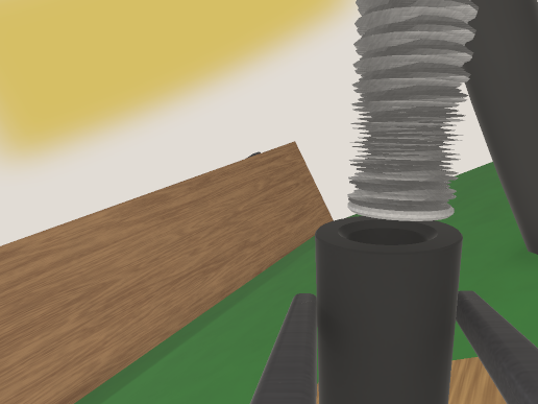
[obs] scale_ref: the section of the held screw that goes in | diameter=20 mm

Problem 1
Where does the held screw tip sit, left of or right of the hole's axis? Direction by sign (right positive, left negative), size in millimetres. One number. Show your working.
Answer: Tip at (399, 211), hole at (386, 230)
Gap along the axis ≈ 10.7 mm
Pushed straight in, it lands at (396, 265)
Its miss has a component of 11.2 px right
Scale that way ≈ 4.55 px/mm
Offset = 11.2 / 4.55 = 2.5 mm
Final answer: +2.5

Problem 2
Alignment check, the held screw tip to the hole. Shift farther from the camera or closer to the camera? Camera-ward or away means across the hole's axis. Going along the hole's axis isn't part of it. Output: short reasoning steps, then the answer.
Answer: Tip at (399, 211), hole at (386, 230)
Gap along the axis ≈ 10.7 mm
Pushed straight in, it lands at (396, 265)
Its miss has a component of 33.9 px closer to the camera
Scale that way ≈ 1.31 px/mm
Offset = 33.9 / 1.31 = 25.9 mm
Final answer: Farther

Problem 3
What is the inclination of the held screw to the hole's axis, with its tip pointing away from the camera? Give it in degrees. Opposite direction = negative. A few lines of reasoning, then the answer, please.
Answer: If it were straight, the held screw would be seen about 78° from end-on
It's seen about 80° from end-on
Its back end leans 80 - 78 = 2° farther from the camera, so its tip points closer to the camera
Final answer: -2

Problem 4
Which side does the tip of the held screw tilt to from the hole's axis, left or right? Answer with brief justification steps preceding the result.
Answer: Tip at (399, 211)
30 mm back along its center line: (413, 33)
If it were straight, that would be at (406, 31)
The difference has a component of 8.0 px right
At about 6.23 px/mm, that's 8.0 / 6.23 = 1.3 mm
Its back end leans asin(1.3 / 30) = 2° that way, so its tip points left
Final answer: Left
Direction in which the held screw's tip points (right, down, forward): [-0.02, 0.96, 0.26]
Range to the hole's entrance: 10.6 cm
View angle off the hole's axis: 75 degrees
